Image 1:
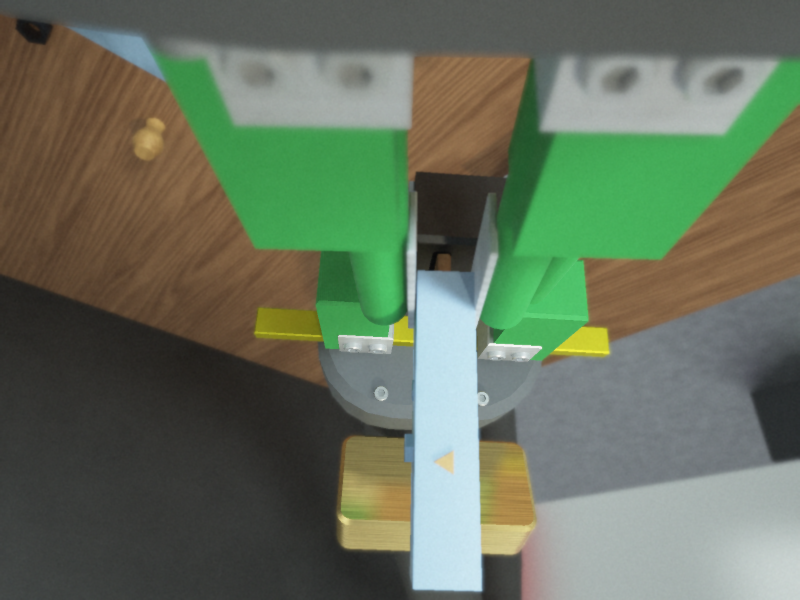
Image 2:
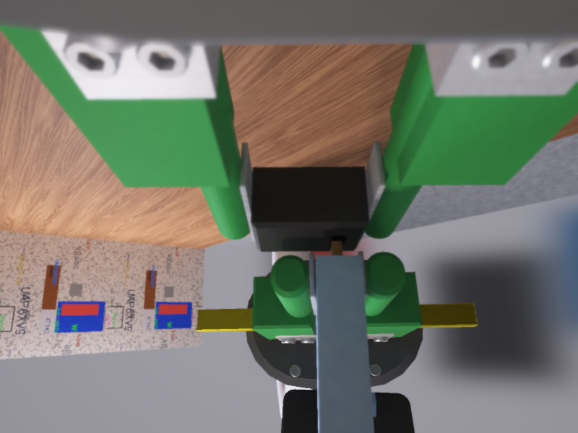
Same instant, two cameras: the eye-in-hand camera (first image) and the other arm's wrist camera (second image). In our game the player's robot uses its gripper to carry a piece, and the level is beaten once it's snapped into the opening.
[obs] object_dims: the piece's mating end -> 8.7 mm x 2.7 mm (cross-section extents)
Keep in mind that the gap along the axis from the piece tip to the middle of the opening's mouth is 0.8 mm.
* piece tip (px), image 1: (442, 262)
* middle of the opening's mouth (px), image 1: (439, 262)
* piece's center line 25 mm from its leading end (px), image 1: (442, 381)
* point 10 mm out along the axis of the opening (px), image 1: (439, 306)
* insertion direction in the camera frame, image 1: [0.04, -0.92, 0.38]
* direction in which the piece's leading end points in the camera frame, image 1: [0.02, -0.94, 0.33]
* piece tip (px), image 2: (336, 246)
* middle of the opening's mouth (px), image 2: (337, 241)
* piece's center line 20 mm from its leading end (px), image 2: (339, 323)
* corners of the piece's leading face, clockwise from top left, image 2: (331, 241), (341, 240), (339, 252), (330, 252)
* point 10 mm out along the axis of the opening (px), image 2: (339, 279)
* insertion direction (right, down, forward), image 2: [0.00, -0.92, 0.38]
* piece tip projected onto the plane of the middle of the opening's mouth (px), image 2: (335, 243)
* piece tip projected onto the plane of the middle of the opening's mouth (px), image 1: (442, 258)
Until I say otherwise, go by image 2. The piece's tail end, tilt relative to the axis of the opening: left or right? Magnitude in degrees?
1° left
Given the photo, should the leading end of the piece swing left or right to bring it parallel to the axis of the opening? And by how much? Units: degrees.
1° left
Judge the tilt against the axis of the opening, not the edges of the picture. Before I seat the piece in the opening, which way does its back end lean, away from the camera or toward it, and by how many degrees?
Toward the camera, by 3 degrees.
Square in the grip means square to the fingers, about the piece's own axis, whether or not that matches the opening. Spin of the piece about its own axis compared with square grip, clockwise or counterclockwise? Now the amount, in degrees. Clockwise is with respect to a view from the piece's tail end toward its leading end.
2° clockwise
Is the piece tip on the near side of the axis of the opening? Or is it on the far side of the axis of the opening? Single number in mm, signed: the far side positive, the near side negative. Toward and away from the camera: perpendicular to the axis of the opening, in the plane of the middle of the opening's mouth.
2
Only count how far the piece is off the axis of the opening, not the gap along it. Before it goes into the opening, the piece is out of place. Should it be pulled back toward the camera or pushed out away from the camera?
Pulled back
